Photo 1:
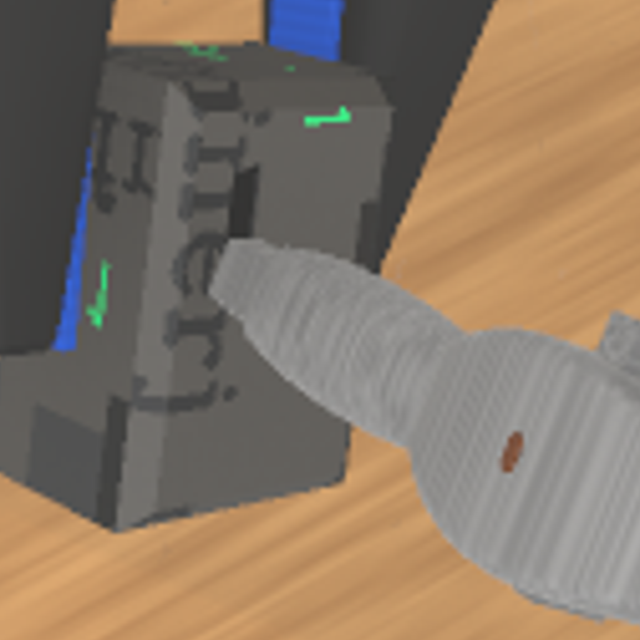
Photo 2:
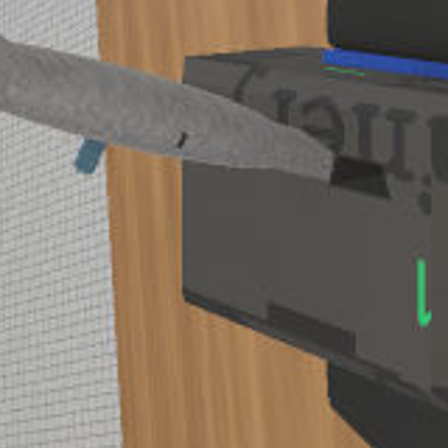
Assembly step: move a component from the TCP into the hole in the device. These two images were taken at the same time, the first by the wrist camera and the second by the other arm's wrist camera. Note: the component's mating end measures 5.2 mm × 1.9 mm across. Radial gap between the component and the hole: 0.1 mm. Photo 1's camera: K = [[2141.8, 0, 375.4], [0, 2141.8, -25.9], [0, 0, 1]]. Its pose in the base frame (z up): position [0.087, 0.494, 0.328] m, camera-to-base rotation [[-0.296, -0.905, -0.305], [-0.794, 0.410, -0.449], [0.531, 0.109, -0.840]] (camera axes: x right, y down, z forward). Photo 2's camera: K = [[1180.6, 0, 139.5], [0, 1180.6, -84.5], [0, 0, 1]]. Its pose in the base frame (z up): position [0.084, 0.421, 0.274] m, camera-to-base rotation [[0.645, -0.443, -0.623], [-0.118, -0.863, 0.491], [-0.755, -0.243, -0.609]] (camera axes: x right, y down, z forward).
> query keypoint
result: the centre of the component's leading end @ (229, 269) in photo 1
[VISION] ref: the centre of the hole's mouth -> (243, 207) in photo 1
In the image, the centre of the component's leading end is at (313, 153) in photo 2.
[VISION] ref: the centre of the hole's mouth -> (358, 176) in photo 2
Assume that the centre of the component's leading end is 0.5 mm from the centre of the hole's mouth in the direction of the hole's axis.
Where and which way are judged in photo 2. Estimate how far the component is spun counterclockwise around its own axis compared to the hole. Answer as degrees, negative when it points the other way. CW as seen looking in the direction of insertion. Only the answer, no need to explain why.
-18

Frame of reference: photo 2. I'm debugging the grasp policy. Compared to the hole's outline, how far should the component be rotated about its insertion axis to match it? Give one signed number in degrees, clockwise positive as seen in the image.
-18°

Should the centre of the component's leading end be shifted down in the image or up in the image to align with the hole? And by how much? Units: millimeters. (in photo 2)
2 mm down

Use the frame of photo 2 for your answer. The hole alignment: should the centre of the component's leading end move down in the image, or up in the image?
Down

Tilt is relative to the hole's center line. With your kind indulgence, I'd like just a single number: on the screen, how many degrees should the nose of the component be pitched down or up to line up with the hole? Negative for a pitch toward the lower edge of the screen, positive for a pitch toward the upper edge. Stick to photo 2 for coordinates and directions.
+16°

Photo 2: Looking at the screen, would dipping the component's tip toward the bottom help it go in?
No

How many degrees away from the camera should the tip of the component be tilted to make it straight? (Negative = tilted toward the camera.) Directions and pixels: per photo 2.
-5°

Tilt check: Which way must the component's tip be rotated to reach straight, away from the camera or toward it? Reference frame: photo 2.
The tip must be rotated 5° toward the camera.

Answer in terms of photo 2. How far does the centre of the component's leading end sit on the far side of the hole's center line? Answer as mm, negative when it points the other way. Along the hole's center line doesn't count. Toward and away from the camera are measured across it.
4

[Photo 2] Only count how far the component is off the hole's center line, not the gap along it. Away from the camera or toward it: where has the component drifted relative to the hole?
Away from it
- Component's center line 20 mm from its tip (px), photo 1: (381, 358)
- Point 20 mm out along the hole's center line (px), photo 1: (471, 283)
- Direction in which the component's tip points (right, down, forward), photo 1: [-0.49, -0.13, 0.86]
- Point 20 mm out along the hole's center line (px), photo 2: (132, 219)
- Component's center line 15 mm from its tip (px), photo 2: (159, 114)
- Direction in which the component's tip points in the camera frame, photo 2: [0.76, 0.29, 0.58]
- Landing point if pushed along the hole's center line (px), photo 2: (318, 152)
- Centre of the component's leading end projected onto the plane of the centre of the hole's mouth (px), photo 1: (224, 267)
